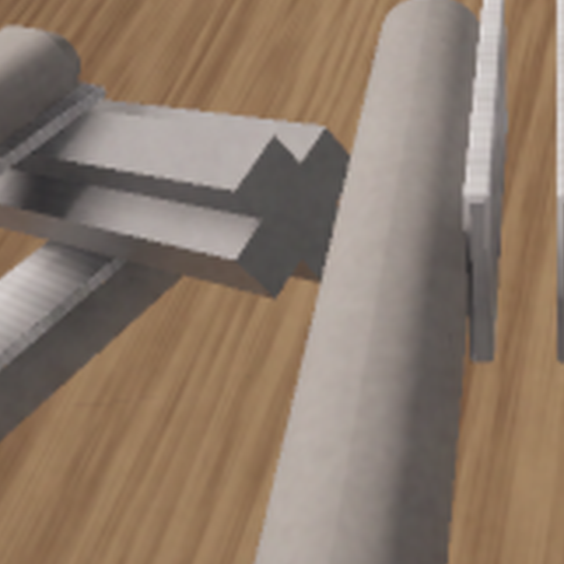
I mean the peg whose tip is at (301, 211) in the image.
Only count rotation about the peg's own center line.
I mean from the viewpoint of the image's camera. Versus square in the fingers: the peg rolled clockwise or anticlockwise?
Anticlockwise
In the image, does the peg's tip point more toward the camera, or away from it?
Toward
